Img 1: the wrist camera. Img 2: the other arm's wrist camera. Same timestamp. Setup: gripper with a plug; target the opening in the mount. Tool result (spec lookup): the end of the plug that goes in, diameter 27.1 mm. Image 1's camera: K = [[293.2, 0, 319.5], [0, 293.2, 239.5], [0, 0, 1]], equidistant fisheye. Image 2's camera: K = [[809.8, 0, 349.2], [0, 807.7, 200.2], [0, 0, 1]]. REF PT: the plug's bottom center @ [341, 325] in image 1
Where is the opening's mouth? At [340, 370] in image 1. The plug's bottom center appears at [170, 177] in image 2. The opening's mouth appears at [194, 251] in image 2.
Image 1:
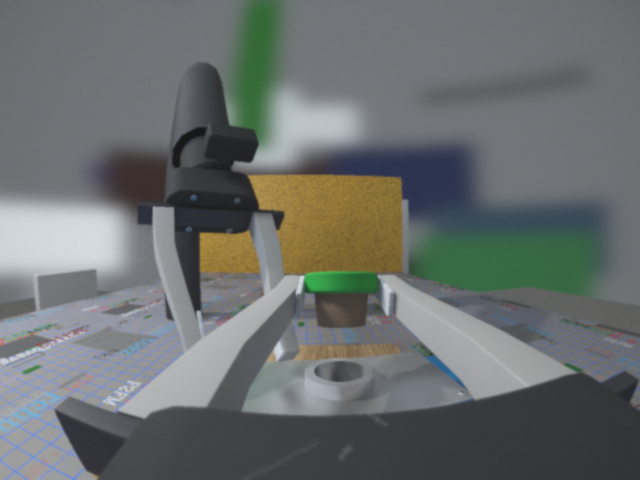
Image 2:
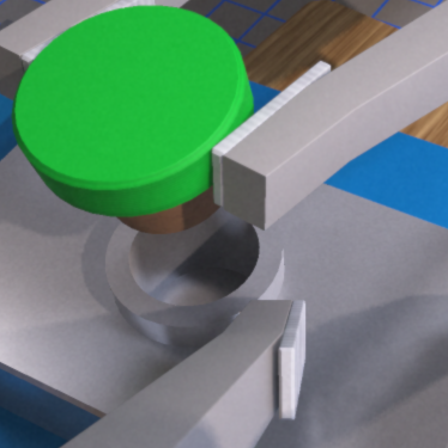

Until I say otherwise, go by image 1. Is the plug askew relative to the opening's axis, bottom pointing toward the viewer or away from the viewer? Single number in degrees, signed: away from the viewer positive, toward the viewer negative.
-10
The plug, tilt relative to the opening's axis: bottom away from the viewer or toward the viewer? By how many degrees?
10 degrees toward
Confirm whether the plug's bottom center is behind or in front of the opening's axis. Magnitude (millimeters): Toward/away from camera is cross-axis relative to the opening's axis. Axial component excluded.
1.7 mm behind
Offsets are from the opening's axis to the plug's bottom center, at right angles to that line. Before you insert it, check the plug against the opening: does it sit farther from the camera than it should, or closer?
Farther
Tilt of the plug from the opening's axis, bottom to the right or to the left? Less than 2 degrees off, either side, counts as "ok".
ok
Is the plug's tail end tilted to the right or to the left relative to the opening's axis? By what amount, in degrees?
1 degree left
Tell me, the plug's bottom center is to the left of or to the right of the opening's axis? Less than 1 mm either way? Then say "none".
none
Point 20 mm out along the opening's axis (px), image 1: [340, 335]
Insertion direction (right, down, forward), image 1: [0.00, 1.00, -0.02]
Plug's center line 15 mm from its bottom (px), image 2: [147, 129]
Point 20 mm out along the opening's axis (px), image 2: [181, 189]
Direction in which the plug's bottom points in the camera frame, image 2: [0.07, 0.52, 0.85]
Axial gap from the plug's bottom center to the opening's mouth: 25.0 mm
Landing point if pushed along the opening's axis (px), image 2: [188, 255]
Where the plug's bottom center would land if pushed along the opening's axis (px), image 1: [340, 369]
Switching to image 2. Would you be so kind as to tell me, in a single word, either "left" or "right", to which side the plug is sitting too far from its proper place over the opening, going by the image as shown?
left
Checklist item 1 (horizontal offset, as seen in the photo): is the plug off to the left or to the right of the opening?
Left
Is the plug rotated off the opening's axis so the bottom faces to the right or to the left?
Right
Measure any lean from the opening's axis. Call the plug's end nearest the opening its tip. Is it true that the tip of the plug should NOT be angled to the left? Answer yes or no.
no
